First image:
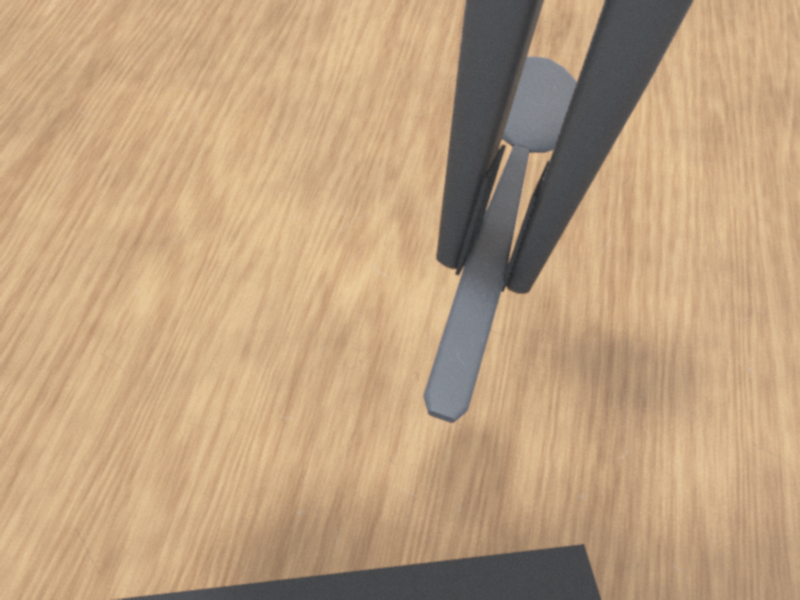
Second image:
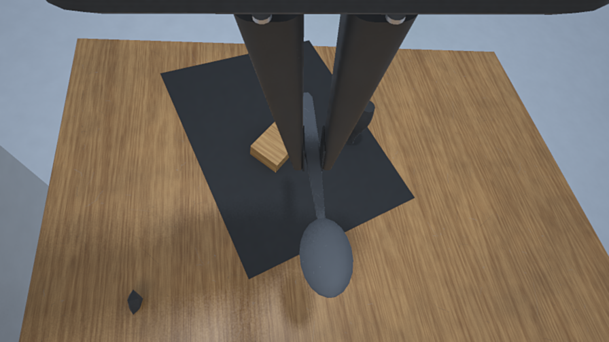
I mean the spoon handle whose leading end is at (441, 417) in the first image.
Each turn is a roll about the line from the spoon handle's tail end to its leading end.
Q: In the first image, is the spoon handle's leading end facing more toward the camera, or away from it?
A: toward
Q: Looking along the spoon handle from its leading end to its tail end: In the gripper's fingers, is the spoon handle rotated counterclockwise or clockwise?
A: clockwise
